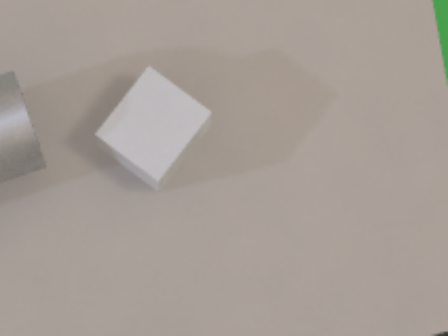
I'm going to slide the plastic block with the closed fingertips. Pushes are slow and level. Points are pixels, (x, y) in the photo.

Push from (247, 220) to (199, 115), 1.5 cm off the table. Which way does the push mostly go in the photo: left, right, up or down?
up

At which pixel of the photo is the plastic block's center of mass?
(154, 129)

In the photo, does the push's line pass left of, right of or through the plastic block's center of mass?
Right of it

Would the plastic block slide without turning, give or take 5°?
No.
